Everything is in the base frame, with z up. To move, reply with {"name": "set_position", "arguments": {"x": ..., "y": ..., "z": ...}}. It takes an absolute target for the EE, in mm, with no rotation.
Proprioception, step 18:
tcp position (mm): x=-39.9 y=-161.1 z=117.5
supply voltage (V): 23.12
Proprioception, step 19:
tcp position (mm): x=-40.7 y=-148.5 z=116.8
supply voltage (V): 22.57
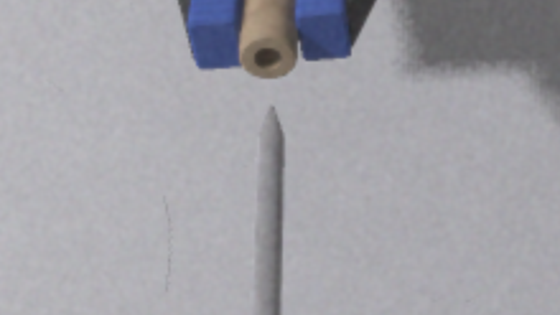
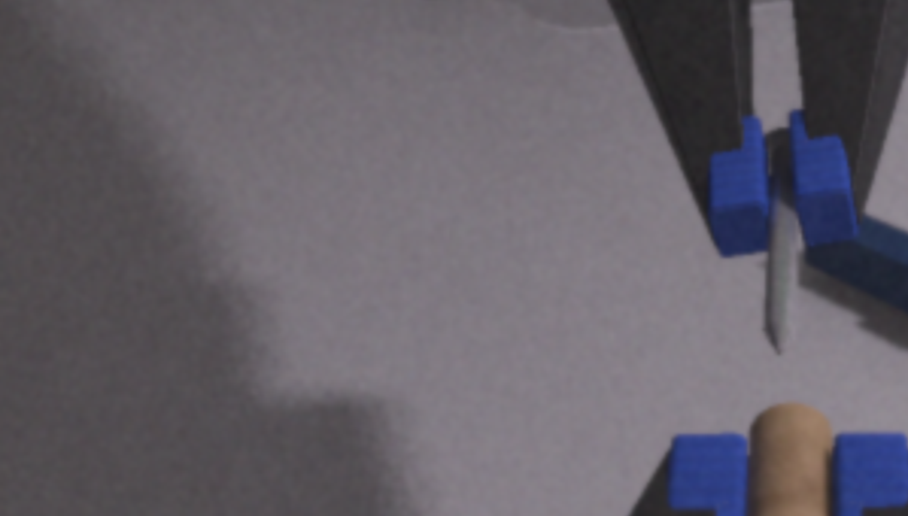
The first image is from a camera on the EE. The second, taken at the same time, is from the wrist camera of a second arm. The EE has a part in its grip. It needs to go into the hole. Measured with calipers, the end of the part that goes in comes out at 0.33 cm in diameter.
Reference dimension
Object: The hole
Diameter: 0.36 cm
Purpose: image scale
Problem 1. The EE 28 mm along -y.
{"name": "set_position", "arguments": {"x": -40.7, "y": -176.5, "z": 116.8}}

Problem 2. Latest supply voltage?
22.57 V
